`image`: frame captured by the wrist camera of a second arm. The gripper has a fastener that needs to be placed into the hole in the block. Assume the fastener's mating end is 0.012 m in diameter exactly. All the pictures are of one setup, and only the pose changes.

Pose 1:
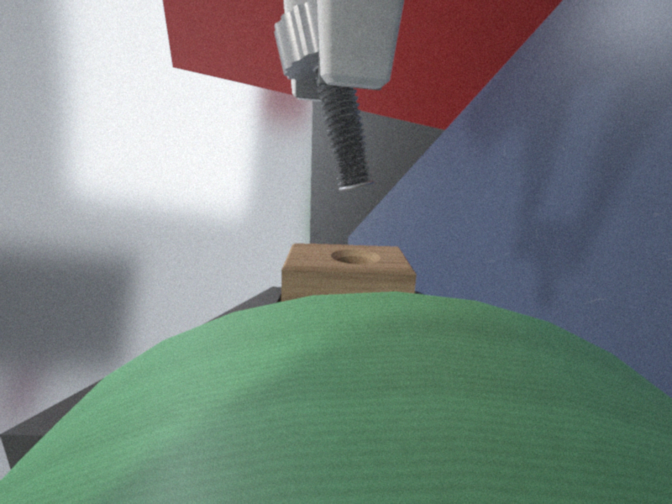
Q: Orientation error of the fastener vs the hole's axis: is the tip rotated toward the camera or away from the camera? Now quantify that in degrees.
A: Toward, 3°
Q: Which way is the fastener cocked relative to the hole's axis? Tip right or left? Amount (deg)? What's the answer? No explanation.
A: Right, 15°
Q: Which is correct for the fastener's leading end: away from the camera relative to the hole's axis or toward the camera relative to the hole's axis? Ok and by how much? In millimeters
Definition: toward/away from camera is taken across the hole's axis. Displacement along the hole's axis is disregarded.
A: Toward, 2.3 mm
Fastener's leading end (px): (357, 186)

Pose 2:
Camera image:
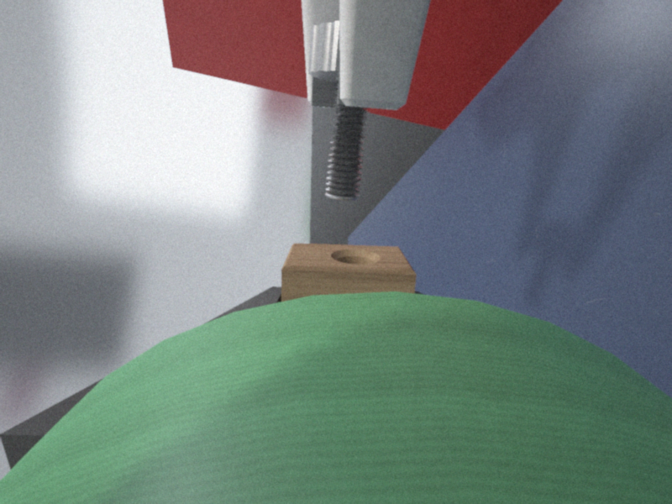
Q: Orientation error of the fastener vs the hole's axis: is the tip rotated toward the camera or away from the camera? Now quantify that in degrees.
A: Away, 3°
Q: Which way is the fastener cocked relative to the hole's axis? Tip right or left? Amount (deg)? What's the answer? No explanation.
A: Left, 4°
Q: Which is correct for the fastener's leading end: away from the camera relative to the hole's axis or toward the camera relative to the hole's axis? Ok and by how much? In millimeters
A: Away, 5.4 mm
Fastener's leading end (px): (342, 197)

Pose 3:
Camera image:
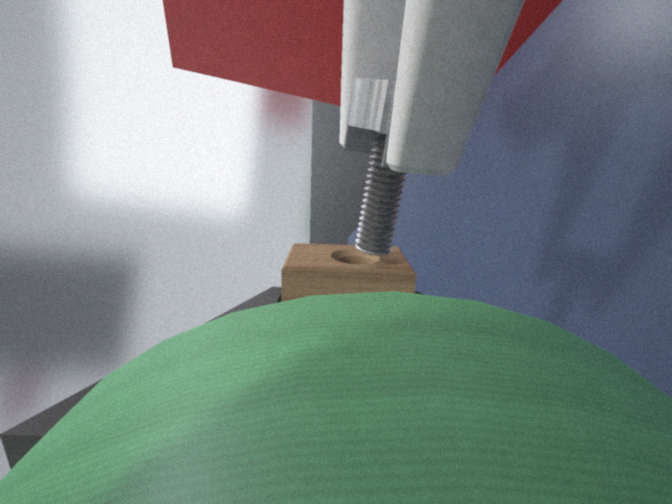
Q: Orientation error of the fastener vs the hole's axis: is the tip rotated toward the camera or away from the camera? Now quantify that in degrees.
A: Away, 5°
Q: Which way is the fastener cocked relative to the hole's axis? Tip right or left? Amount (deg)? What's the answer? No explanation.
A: Left, 6°
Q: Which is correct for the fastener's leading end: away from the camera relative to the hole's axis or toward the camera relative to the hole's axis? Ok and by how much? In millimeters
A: Toward, 4.9 mm
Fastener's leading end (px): (372, 249)

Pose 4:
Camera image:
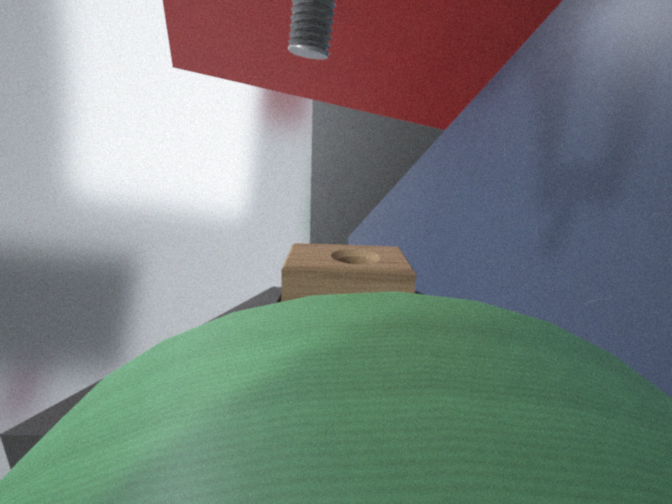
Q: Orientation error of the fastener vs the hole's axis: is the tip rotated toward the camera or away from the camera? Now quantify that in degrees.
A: Away, 2°
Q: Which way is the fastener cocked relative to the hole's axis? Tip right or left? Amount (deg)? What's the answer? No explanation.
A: Left, 6°
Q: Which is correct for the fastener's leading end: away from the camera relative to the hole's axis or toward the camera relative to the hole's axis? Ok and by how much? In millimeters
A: Toward, 4.9 mm
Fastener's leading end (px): (308, 54)

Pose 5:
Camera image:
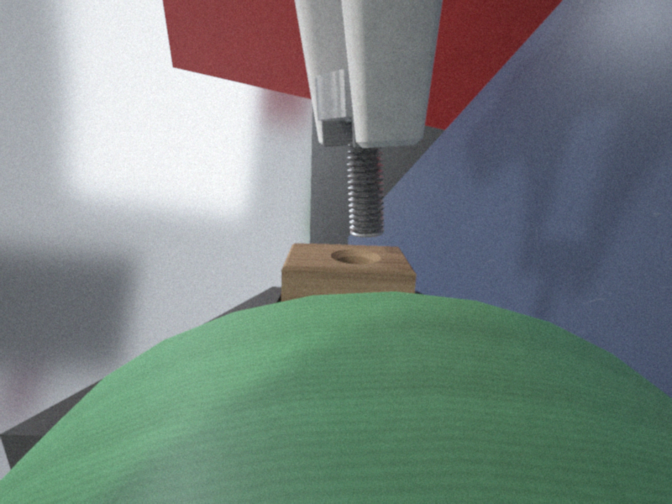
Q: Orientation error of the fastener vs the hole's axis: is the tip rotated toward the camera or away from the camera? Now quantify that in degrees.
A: Away, 2°
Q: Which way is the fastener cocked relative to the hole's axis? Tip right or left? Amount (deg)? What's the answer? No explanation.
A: Right, 5°
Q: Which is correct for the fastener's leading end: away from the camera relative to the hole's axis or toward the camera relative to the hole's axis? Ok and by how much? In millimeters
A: Away, 1.3 mm
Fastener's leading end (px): (367, 232)

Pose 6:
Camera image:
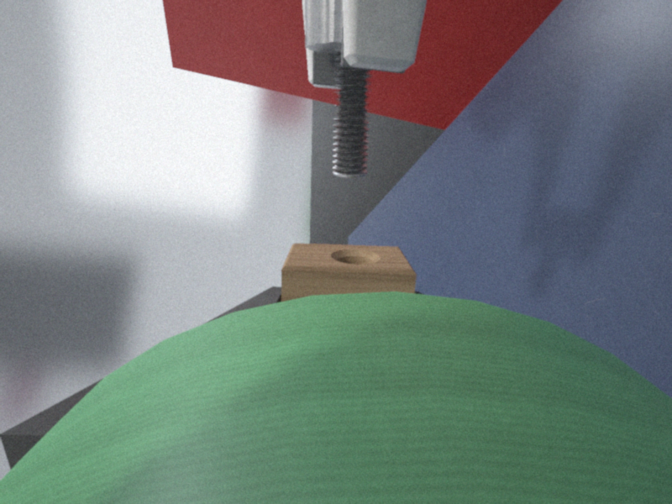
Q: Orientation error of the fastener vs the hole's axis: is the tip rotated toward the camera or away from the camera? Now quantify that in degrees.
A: Away, 7°
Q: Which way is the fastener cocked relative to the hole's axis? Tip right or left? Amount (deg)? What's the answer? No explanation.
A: Right, 1°
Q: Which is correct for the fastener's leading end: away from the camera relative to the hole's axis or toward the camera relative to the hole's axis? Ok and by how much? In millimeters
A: Away, 5.4 mm
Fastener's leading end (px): (349, 174)

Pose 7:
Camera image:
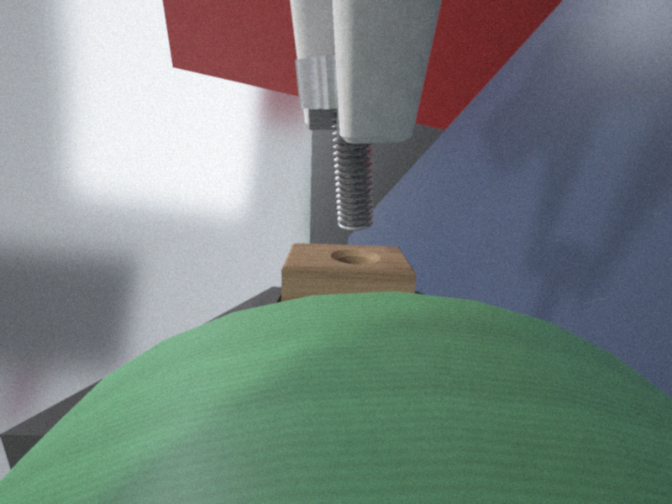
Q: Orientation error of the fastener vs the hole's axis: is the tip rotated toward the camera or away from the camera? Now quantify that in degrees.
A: Away, 11°
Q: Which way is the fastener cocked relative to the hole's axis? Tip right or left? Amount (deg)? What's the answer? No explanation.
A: Right, 5°
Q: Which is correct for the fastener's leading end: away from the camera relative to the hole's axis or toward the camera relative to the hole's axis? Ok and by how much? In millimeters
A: Toward, 1.8 mm
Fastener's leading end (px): (355, 223)

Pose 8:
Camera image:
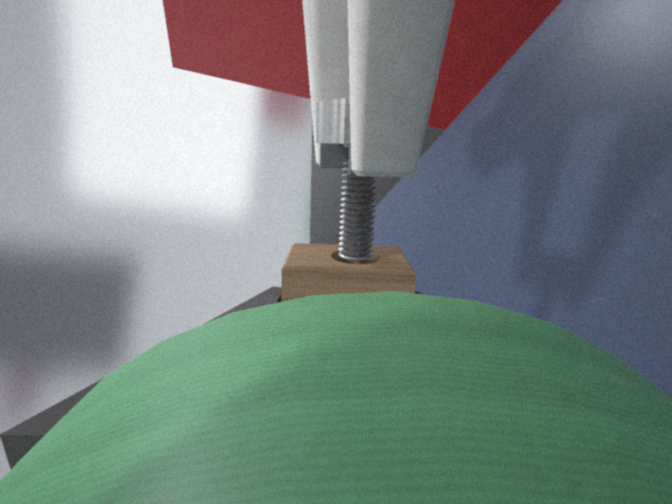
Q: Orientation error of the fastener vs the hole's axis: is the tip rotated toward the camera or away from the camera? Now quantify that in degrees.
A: 0°
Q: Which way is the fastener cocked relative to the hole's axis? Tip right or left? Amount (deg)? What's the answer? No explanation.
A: 0°
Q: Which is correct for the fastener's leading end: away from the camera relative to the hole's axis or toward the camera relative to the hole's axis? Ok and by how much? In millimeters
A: 0.0 mm
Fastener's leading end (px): (355, 255)
